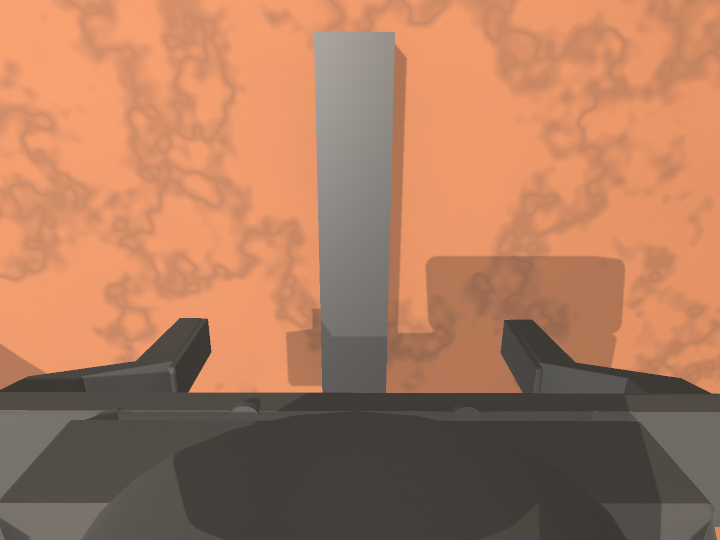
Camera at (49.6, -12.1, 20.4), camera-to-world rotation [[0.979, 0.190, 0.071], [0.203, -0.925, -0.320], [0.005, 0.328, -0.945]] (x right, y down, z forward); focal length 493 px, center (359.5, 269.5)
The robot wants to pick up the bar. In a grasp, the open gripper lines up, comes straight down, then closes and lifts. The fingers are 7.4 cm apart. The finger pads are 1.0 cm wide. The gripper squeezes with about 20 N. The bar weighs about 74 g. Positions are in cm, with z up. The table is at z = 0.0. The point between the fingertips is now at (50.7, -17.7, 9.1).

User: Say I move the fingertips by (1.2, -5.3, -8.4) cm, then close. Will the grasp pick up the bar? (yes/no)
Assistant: yes

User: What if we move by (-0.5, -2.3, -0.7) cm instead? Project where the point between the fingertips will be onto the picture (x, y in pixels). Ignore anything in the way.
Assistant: (323, 392)

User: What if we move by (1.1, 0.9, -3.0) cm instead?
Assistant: (397, 271)

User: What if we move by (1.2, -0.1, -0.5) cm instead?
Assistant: (398, 339)
